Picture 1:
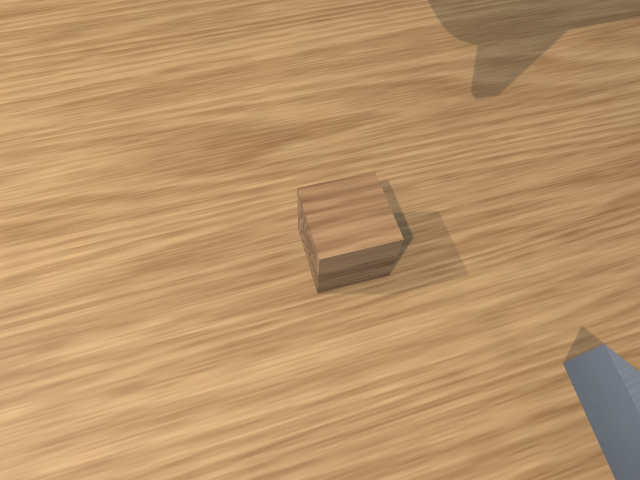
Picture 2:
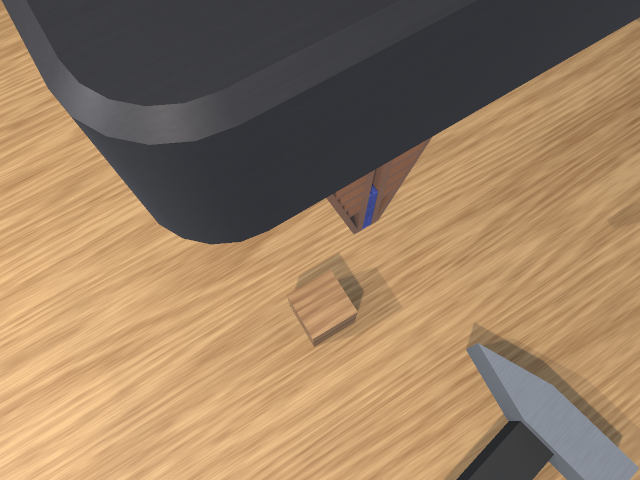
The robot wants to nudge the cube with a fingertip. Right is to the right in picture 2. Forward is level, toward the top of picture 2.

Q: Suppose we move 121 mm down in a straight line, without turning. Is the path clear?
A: Yes.
